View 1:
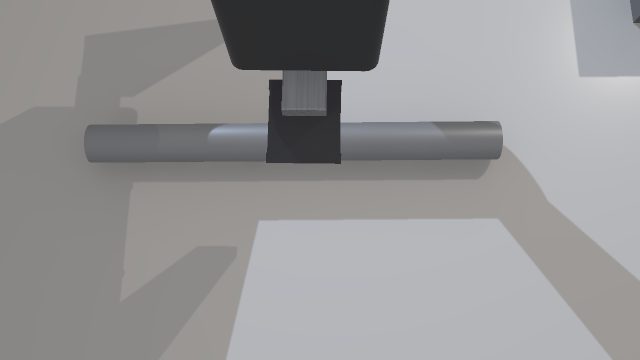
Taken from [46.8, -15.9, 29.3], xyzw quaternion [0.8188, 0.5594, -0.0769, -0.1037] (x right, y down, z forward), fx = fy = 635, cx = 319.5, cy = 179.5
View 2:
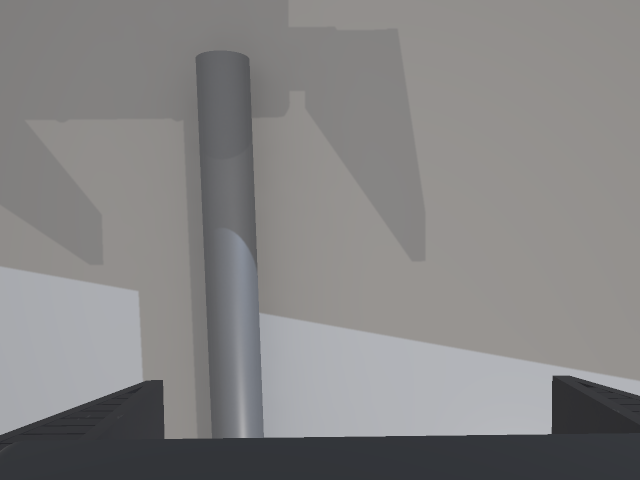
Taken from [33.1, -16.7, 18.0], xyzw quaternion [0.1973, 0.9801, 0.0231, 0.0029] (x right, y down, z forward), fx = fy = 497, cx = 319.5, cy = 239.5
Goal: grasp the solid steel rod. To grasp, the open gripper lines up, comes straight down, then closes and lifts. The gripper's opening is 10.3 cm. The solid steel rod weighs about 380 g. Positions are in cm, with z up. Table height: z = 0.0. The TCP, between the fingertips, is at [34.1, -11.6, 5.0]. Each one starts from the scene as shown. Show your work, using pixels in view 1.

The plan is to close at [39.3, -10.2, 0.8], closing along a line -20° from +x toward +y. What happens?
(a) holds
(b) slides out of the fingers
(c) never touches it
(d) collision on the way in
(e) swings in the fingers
Open fingertips: [378, 49] and [387, 258]
Their height above the table: 0.8 cm
Way in: clear.
The fingers overlap it by 1.0 cm from their tips.
Width at the pads: 1.7 cm
Once gripped, the pads press on it head-on.
Weight: about 380 g
Center of mass: [293, 141], 4.2 cm horizontally from the middle of where it's gripped
The pads can hold that.
Answer: a

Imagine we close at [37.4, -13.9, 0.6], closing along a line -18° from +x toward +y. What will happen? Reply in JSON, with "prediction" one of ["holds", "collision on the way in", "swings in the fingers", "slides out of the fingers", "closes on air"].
Open fingertips: [288, 44] and [299, 250]
Their height above the table: 0.6 cm
Way in: clear.
The fingers overlap it by 1.2 cm from their tips.
Width at the pads: 1.8 cm
Once gripped, the pads press on it head-on.
Weight: about 380 g
Center of mass: [293, 141], 0.0 cm horizontally from the middle of where it's gripped
The pads can hold that.
Answer: {"prediction": "holds"}

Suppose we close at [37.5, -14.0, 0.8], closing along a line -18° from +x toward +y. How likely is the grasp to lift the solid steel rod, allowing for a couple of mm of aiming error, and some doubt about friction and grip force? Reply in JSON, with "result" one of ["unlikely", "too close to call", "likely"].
Open fingertips: [288, 44] and [298, 251]
Their height above the table: 0.8 cm
Way in: clear.
The fingers overlap it by 1.0 cm from their tips.
Width at the pads: 1.8 cm
Once gripped, the pads press on it head-on.
Weight: about 380 g
Center of mass: [293, 141], 0.0 cm horizontally from the middle of where it's gripped
The pads can hold that.
Answer: {"result": "likely"}

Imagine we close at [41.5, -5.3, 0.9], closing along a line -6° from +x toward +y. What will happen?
Open fingertips: [462, 55] and [535, 258]
Their height above the table: 0.9 cm
Way in: clear.
The fingers overlap it by 0.9 cm from their tips.
Width at the pads: 1.9 cm
Once gripped, the pads press on it about 10° from head-on.
Weight: about 380 g
Center of mass: [293, 141], 9.2 cm horizontally from the middle of where it's gripped
That's more twist than the pads can resist.
Answer: It swings in the fingers, since they grip too far from its center of mass.
